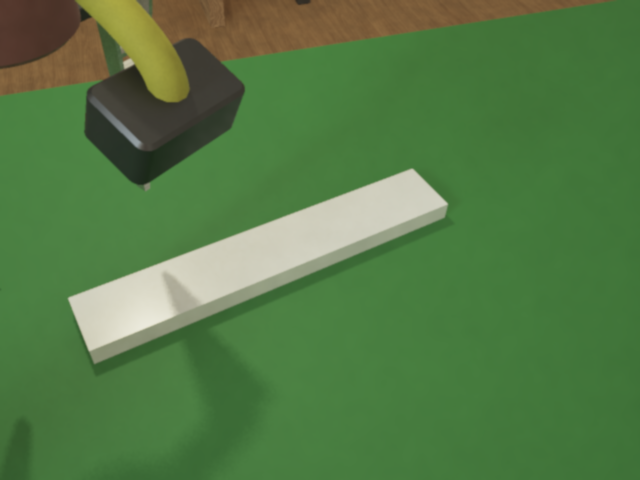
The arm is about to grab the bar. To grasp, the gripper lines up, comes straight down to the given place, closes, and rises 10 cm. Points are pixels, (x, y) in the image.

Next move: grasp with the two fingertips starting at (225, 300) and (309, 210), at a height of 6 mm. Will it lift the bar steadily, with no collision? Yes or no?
No
